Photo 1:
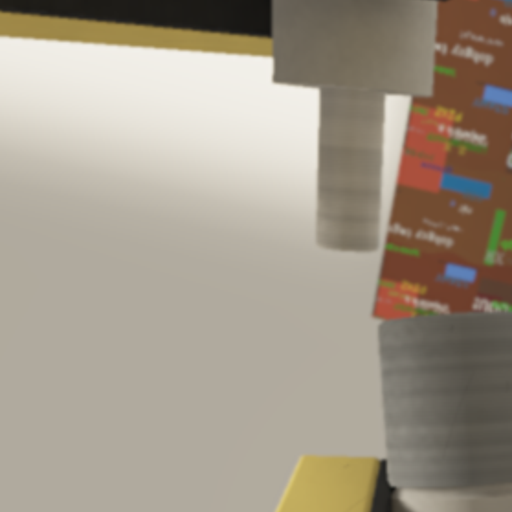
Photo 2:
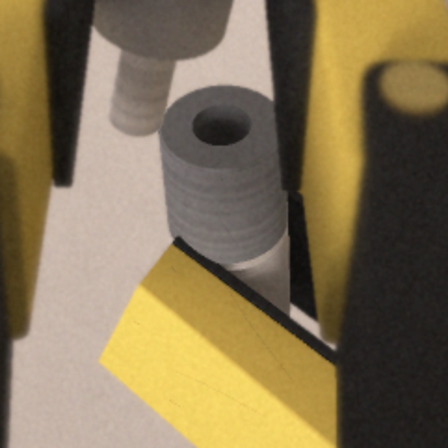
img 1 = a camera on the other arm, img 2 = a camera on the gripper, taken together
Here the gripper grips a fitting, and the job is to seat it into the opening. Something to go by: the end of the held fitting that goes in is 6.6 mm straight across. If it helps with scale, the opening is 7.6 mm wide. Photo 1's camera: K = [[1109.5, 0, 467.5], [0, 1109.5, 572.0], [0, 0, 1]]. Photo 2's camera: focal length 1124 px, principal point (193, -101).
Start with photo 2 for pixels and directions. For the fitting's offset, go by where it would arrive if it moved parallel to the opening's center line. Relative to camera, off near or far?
Near
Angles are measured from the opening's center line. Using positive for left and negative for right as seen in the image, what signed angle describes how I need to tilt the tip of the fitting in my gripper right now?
-14°
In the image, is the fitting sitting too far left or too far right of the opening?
Left
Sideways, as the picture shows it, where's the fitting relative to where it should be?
Too far left
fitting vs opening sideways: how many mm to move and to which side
10.4 mm, right
